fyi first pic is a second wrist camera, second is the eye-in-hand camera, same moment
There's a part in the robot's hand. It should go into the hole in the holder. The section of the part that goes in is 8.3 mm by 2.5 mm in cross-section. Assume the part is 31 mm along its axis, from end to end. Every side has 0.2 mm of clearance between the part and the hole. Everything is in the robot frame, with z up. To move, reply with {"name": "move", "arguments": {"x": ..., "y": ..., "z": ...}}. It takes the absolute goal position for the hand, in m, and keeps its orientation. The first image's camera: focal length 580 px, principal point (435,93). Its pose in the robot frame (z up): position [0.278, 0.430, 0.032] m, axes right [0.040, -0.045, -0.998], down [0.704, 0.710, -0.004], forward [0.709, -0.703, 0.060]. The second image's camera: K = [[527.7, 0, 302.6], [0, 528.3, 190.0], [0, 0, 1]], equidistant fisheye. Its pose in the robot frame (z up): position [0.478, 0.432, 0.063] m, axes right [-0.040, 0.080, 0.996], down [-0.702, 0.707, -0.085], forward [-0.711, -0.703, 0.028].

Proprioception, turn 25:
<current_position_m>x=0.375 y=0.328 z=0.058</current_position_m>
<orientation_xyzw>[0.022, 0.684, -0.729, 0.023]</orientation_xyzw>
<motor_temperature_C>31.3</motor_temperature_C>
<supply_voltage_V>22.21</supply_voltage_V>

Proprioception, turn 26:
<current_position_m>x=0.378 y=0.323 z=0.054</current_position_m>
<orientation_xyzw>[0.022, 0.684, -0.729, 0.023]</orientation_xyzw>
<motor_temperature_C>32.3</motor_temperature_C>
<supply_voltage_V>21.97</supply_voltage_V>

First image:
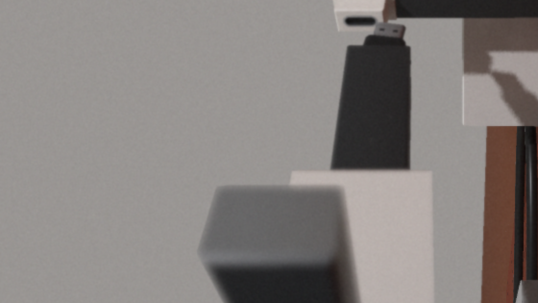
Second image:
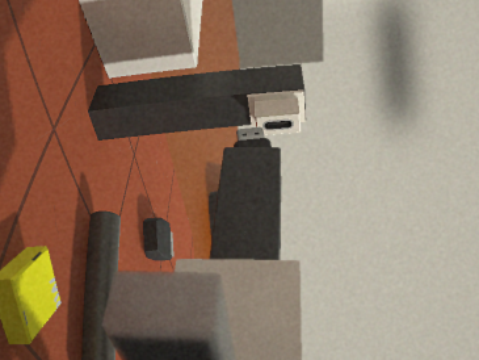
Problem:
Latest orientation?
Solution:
[0.022, 0.684, -0.729, 0.023]

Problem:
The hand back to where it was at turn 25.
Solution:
{"name": "move", "arguments": {"x": 0.375, "y": 0.328, "z": 0.058}}

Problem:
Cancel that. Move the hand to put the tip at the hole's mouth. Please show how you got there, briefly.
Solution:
Now at x=0.378 y=0.323 z=0.054
Move by x=0.000 y=-0.002 z=0.009
x: 0.378 + 0.000 = 0.378
y: 0.323 - 0.002 = 0.321
z: 0.054 + 0.009 = 0.063
So: {"name": "move", "arguments": {"x": 0.378, "y": 0.321, "z": 0.063}}
